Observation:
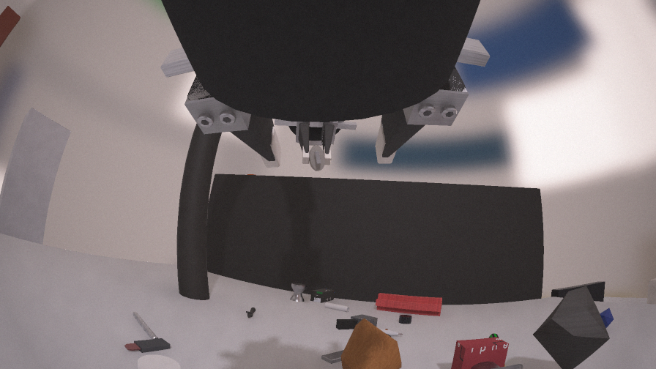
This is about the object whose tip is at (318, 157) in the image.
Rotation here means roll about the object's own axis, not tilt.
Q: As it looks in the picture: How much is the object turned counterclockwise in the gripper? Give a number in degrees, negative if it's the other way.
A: 12
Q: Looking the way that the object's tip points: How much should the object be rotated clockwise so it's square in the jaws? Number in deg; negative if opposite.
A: -12
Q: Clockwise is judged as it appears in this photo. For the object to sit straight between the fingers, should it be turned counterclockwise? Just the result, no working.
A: No
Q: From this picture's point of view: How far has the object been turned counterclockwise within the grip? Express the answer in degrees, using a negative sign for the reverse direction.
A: 12
